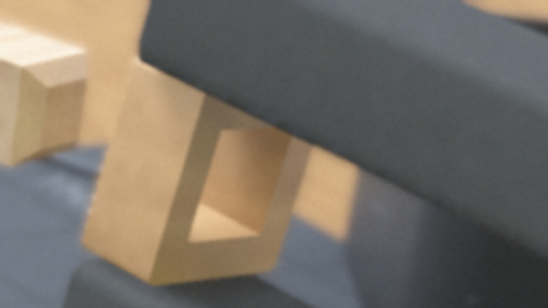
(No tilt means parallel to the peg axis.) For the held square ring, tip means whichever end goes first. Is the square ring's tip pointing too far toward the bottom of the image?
No
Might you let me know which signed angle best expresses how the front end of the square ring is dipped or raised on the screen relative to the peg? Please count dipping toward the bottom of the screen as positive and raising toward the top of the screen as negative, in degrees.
-6°
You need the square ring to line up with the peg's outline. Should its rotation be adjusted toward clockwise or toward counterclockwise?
It should be adjusted toward counterclockwise.
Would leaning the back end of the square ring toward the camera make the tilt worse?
Yes
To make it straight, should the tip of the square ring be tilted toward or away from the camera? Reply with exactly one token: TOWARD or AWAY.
TOWARD
